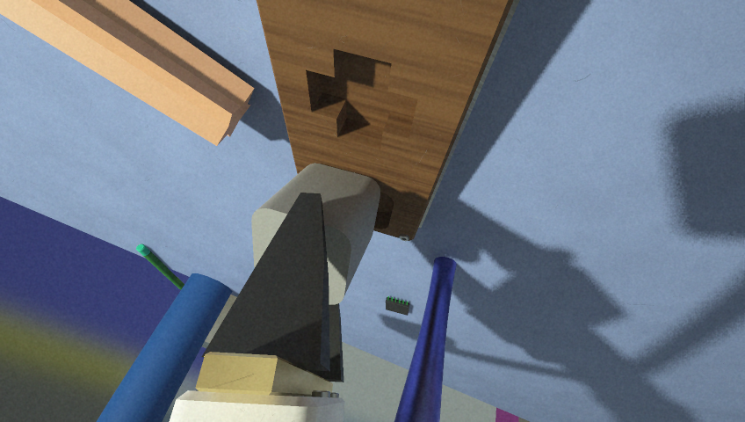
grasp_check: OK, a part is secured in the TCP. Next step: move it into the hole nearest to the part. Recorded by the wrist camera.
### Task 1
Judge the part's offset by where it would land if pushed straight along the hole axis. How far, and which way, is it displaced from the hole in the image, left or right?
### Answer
8.1 mm left
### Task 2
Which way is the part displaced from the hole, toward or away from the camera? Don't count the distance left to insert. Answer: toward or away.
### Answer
toward
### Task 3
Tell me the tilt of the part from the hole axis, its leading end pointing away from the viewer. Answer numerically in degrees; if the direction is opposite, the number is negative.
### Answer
27
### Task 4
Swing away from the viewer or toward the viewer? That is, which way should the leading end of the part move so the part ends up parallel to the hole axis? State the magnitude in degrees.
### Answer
toward, 27°
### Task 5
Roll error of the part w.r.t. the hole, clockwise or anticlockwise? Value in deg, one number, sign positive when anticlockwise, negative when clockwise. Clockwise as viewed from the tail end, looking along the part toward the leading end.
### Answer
2
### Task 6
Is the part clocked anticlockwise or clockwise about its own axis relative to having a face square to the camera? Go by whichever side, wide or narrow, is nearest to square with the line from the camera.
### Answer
anticlockwise
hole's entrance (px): (356, 205)
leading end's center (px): (338, 205)
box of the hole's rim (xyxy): [319, 174, 395, 231]
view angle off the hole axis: 61°
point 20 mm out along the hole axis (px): (343, 238)
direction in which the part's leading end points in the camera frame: [0.25, -0.50, 0.83]
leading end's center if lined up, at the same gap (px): (350, 221)
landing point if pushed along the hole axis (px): (345, 188)
